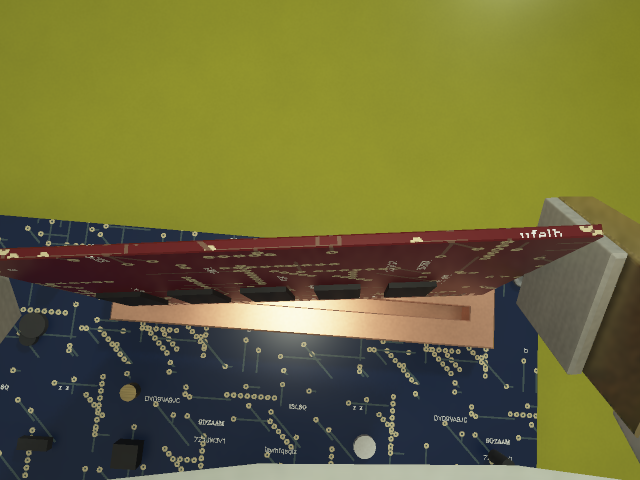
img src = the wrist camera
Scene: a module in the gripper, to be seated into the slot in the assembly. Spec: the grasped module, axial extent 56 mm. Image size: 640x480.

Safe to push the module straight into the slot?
No. Swing the module's back end 7° right and 5° down in the image, pivoting on its leading end. Twist it 6° clockwise, as seen from its back end. Shift the module 1 mm right. Then guide it straight in.

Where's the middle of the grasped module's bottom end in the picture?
[304, 297]

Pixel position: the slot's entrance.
[308, 300]

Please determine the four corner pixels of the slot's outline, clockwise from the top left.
[142, 280], [469, 306], [469, 320], [140, 294]

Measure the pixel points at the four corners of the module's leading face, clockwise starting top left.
[141, 299], [472, 288], [473, 295], [141, 306]

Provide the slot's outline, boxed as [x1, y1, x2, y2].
[140, 280, 469, 320]

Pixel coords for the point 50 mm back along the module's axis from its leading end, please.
[269, 253]

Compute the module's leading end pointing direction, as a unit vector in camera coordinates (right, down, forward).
[0.06, 0.24, 0.97]

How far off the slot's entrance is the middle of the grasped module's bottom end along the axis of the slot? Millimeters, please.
Hard to tell when looking along the axis: roughly 0 to 14 mm. A look from the side would help.

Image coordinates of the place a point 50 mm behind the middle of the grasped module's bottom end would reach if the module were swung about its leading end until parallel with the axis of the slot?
[316, 287]

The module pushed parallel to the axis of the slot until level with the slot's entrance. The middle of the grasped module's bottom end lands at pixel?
[302, 298]
